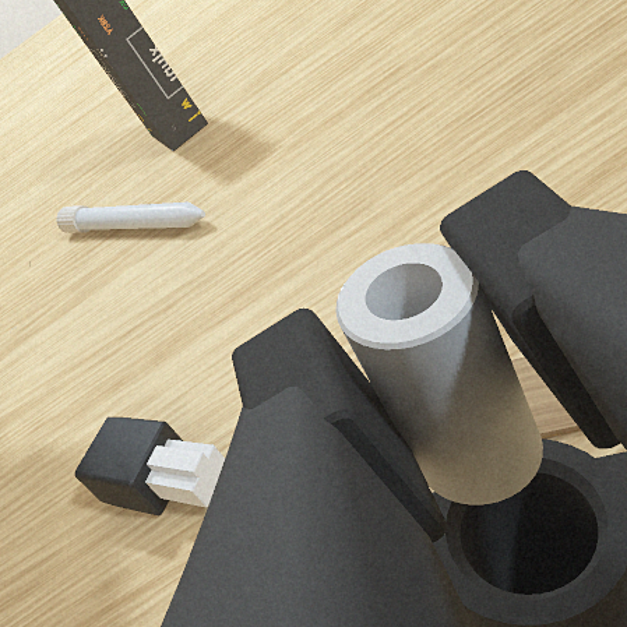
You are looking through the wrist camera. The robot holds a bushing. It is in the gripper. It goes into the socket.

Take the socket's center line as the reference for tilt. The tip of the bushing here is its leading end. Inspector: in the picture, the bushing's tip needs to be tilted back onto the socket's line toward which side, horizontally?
Right
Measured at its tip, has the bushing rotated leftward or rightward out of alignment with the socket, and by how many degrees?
Leftward, 4.8°
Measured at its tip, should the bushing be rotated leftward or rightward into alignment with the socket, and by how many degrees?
Rightward, 4.8°
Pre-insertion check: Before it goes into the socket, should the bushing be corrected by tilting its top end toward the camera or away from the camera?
Its top end should be tilted 3.4° away from the camera.
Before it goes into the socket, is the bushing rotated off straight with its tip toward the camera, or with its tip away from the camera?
It's rotated with its tip away from the camera.
